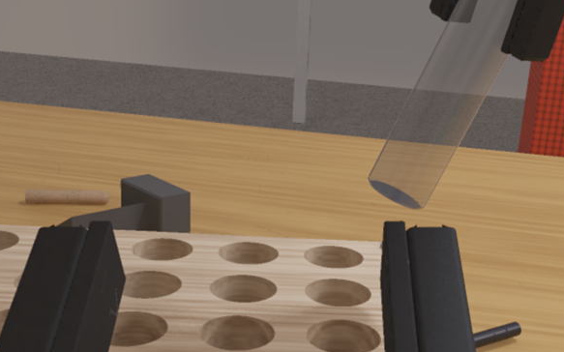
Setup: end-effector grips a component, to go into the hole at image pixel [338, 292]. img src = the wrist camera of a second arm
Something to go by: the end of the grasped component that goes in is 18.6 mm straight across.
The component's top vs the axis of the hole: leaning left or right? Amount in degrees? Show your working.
Bottom at (395, 194)
50 mm back along its center line: (479, 35)
If it were straight, that would be at (412, 17)
The difference has a component of 69.4 px right
At about 3.73 px/mm, that's 69.4 / 3.73 = 18.6 mm
Its top leans asin(18.6 / 50) = 22° that way, so its bottom points left
=> Right, 22°
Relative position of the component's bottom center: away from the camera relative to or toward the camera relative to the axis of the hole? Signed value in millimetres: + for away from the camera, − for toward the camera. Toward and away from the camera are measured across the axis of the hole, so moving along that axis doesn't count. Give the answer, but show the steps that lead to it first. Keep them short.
Bottom at (395, 194), hole at (338, 292)
Gap along the axis ≈ 35.4 mm
Pushed straight in, it lands at (384, 305)
Its miss has a component of 9.3 px toward the camera
Scale that way ≈ 1.36 px/mm
Offset = 9.3 / 1.36 = 6.8 mm
=> -6.8
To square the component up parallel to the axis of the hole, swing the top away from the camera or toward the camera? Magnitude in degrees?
Toward, 2°
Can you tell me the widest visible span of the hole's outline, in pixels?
67 px
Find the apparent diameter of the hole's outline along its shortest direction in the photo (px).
28 px
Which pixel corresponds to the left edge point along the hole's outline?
(304, 289)
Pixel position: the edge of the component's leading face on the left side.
(369, 181)
